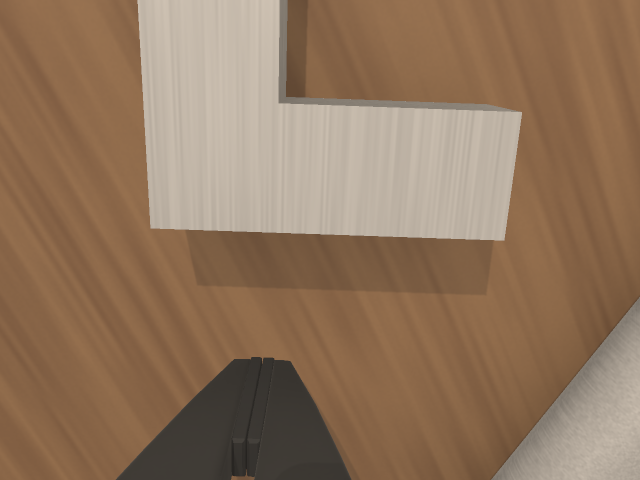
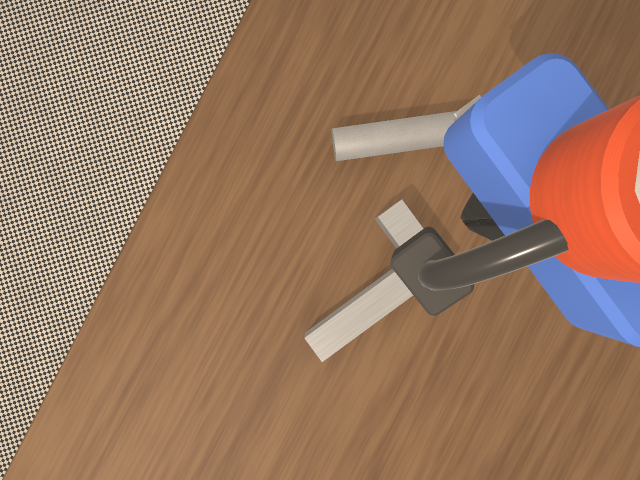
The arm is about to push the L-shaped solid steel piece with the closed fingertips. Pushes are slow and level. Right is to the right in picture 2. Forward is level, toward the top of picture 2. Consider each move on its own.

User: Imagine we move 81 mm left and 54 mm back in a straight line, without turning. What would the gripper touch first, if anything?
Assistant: The L-shaped solid steel piece

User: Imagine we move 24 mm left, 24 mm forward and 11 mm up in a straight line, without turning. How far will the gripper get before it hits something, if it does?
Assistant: All the way

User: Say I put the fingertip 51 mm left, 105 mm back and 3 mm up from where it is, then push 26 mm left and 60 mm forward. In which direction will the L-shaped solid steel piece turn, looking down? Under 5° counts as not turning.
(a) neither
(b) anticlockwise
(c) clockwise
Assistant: c

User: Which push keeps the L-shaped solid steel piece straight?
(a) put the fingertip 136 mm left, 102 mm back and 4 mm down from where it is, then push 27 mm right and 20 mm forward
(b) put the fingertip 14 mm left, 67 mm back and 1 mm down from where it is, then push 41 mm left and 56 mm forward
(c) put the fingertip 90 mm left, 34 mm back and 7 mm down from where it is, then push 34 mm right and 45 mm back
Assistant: (a)

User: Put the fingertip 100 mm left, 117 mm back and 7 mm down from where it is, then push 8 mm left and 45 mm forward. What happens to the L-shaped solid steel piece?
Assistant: It slides, and turns clockwise by about 25° (seen from above).

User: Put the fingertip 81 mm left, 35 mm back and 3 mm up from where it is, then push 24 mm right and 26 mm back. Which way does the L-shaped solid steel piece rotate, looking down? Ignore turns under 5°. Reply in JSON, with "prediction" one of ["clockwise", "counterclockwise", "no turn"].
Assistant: {"prediction": "counterclockwise"}
